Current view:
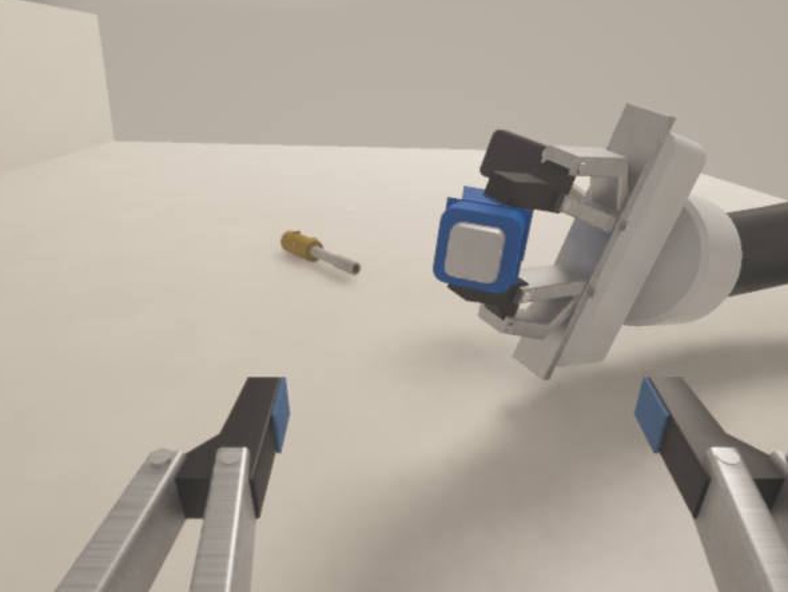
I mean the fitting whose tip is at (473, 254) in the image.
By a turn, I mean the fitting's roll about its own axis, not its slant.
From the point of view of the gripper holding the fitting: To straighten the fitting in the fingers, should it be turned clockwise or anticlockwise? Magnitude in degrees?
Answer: 11° anticlockwise
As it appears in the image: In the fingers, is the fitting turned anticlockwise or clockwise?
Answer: anticlockwise
